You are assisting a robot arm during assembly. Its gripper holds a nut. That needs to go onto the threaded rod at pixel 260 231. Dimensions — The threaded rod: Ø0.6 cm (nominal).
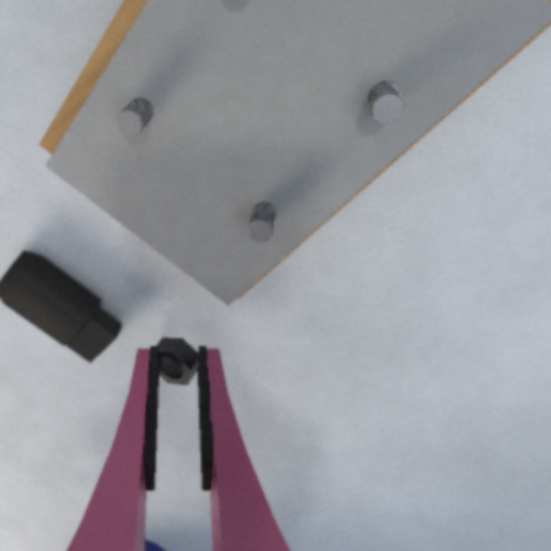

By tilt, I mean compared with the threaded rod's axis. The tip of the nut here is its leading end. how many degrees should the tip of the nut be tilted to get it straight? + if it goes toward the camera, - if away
-8°
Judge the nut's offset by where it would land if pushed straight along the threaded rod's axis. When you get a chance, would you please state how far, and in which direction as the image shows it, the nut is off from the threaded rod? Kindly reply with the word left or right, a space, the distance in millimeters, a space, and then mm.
left 10 mm
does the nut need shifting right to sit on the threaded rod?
yes
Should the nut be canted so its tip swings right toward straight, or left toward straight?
Left
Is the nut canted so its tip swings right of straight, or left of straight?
Right
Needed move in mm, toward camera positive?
24 mm
